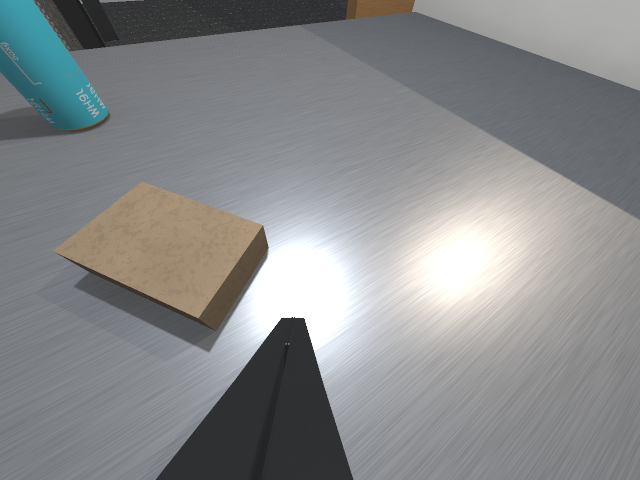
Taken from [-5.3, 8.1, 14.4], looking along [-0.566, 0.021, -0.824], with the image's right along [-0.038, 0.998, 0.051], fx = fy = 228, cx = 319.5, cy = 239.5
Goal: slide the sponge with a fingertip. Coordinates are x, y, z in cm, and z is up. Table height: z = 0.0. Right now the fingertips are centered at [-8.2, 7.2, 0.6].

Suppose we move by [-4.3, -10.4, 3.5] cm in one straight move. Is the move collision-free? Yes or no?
No

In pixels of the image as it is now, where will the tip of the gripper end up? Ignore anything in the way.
[105, 222]

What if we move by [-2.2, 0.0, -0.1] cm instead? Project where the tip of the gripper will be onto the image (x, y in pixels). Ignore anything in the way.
[297, 295]

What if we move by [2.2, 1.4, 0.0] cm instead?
[315, 378]

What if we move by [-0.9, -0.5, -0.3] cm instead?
[285, 316]
